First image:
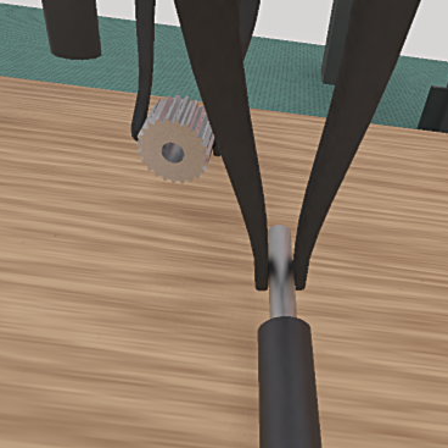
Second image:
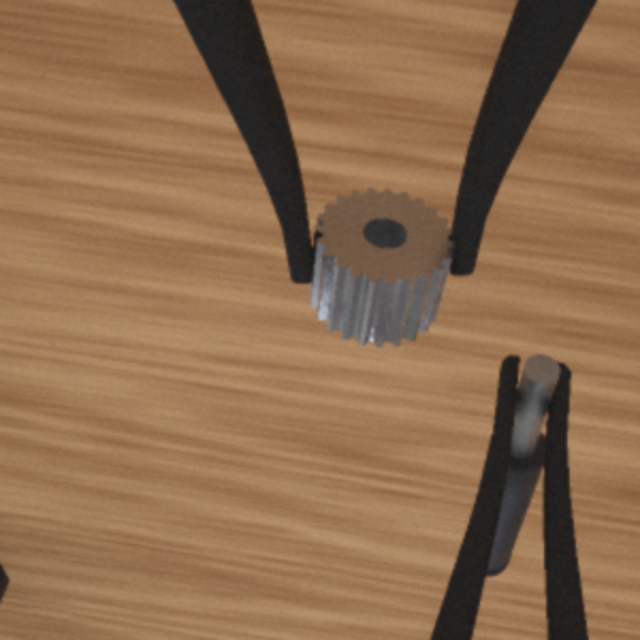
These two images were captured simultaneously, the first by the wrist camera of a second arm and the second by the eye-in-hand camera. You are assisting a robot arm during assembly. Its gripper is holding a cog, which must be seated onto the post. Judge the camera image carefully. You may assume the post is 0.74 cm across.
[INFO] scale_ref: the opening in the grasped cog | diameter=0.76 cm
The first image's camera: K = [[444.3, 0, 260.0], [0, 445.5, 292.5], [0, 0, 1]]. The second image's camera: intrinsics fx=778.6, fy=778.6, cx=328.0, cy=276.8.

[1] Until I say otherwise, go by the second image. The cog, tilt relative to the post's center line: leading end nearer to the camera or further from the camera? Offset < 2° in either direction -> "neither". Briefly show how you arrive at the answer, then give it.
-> Leading end at (374, 296)
10 mm back along its center line: (380, 258)
If it were straight, that would be at (373, 261)
The difference has a component of 4.8 px further from the camera
At about 4.43 px/mm, that's 4.8 / 4.43 = 1.1 mm
Its back end leans asin(1.1 / 10) = 6° that way, so its leading end points nearer to the camera
Answer: nearer
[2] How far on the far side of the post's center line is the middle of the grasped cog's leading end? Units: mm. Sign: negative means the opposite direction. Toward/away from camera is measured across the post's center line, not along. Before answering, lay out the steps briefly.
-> The second image: leading end at (374, 296), post at (541, 368)
The first image: leading end at (172, 153), post at (278, 233)
Let g be the gap along the axis, d the offset away from the second image's camera, and s the offset to the right in the second image
s ≈ -34.1 mm
In the second image it looks 3.5 mm out along the axis: 0.56 g + 0.81 d + 0.15 s = 3.5
In the first image it looks 28.3 mm out along the axis: 0.74 g - 0.67 d - 0.04 s = 28.3
Solving: g = 28.3 mm, d = -8.9 mm
Answer: -8.9
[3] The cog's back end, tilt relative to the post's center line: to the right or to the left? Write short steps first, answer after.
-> Leading end at (374, 296)
10 mm back along its center line: (380, 258)
If it were straight, that would be at (373, 261)
The difference has a component of 6.1 px to the right
At about 5.71 px/mm, that's 6.1 / 5.71 = 1.1 mm
Its back end leans asin(1.1 / 10) = 6° that way, so its leading end points to the left
Answer: right
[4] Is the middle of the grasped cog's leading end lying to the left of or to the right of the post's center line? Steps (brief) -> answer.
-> Leading end at (374, 296), post at (541, 368)
Gap along the axis ≈ 28.2 mm
Pushed straight on, it lands at (374, 378)
Its miss has a component of 164.2 px to the left
Scale that way ≈ 4.81 px/mm
Offset = 164.2 / 4.81 = 34.1 mm
Answer: left
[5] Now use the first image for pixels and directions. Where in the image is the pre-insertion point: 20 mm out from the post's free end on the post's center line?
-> (276, 189)
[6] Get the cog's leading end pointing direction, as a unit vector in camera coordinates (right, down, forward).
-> [-0.09, 0.75, -0.66]
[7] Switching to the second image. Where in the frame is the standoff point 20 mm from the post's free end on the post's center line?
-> (558, 312)
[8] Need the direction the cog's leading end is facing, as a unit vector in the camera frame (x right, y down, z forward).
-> [-0.08, 0.69, 0.72]
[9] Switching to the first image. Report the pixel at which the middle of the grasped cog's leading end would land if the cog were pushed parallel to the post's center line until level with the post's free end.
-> (163, 214)
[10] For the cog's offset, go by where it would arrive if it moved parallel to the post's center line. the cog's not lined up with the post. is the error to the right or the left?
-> to the left
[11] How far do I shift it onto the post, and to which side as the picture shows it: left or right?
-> 34.9 mm to the right
